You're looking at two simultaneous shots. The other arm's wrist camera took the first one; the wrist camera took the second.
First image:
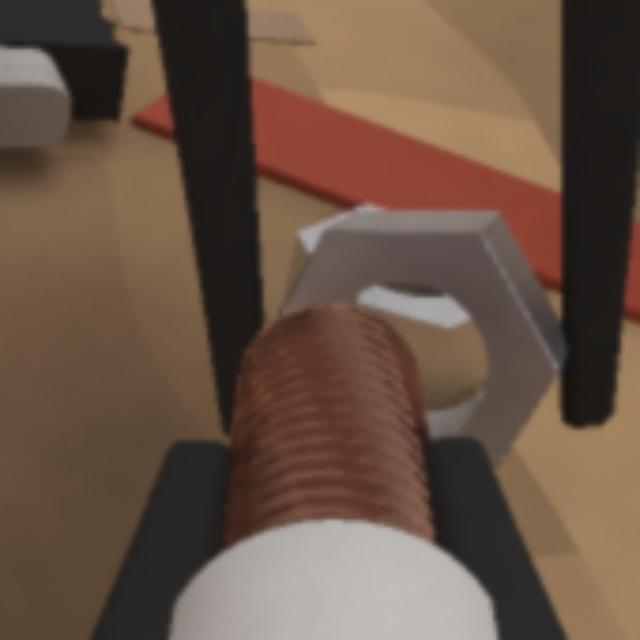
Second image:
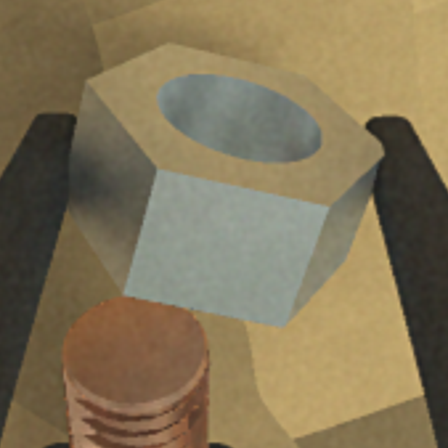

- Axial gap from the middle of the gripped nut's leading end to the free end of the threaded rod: 16.2 mm
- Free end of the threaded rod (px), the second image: (135, 346)
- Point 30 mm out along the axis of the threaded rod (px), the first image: (327, 290)
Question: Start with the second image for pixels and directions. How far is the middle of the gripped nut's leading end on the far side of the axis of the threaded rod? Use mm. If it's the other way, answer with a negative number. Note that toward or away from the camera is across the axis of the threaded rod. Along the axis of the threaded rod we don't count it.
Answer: 4.5
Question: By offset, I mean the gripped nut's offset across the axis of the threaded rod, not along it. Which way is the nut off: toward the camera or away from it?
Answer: Away from the camera, 4.5 mm.
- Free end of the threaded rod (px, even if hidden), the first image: (328, 385)
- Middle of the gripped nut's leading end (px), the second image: (204, 231)
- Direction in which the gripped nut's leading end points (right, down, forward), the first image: [-0.23, 0.31, -0.92]
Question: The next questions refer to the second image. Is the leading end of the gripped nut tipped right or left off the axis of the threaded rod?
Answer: Left
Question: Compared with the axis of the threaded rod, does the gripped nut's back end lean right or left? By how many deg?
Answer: 13.8° right
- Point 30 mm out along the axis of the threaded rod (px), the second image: (128, 171)
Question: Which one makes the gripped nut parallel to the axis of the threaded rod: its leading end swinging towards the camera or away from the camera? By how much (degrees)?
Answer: 8.6° away
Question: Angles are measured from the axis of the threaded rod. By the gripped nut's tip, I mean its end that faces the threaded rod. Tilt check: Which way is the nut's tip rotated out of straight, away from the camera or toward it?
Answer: The tip is rotated 8.6° toward the camera.
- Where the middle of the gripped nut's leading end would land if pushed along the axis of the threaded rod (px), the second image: (202, 319)
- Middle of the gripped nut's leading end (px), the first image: (402, 366)
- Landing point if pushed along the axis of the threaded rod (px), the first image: (410, 424)
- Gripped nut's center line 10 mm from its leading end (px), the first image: (417, 348)
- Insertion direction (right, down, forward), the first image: [0.00, 0.46, -0.89]
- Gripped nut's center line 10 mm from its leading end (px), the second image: (225, 165)
